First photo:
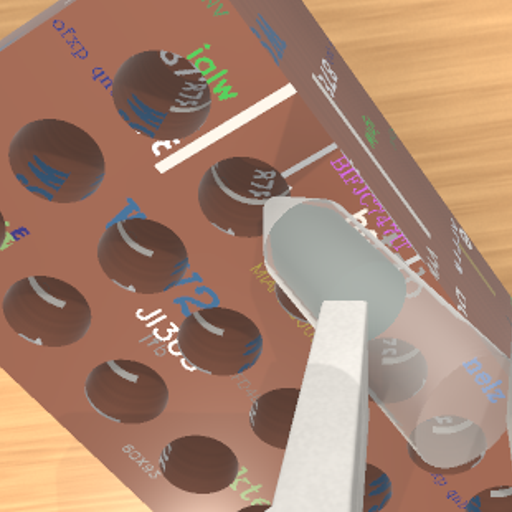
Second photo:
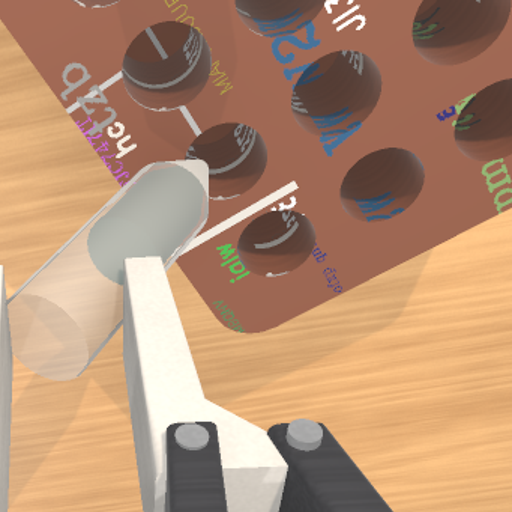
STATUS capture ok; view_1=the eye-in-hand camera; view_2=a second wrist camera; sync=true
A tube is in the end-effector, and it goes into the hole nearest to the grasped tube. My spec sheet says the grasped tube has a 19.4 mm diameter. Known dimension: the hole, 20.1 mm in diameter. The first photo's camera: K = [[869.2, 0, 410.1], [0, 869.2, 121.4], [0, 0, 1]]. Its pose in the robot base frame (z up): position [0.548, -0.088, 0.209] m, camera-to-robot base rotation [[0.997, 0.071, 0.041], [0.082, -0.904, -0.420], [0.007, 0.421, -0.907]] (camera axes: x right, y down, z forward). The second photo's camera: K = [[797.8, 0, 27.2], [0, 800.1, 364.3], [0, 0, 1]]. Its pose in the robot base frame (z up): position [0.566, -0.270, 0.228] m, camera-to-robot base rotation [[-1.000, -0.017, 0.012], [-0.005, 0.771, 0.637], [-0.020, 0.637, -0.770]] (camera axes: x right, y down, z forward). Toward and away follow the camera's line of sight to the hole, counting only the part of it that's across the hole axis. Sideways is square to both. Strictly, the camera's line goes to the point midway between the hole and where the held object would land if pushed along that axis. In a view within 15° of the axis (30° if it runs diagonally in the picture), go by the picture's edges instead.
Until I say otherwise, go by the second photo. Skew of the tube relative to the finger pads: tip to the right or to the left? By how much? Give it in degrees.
right, 32°
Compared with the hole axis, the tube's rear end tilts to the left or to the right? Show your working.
Tip at (199, 168)
50 mm back along its center line: (100, 275)
If it were straight, that would be at (237, 285)
The difference has a component of 125.4 px to the left
At about 5.13 px/mm, that's 125.4 / 5.13 = 24.4 mm
Its rear end leans asin(24.4 / 50) = 29° that way, so its tip points to the right
Answer: left
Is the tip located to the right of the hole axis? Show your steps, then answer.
Tip at (199, 168), hole at (225, 162)
Gap along the axis ≈ 3.1 mm
Pushed straight in, it lands at (197, 162)
Its miss has a component of 26.6 px to the left
Scale that way ≈ 4.28 px/mm
Offset = 26.6 / 4.28 = 6.2 mm
Answer: no
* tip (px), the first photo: (274, 206)
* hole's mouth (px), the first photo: (244, 197)
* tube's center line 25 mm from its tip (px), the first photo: (326, 261)
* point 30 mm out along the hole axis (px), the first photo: (217, 279)
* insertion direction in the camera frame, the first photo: [-0.01, -0.42, 0.91]
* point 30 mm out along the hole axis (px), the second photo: (249, 224)
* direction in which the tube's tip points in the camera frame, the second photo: [0.53, -0.58, 0.62]
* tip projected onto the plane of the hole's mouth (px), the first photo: (276, 199)
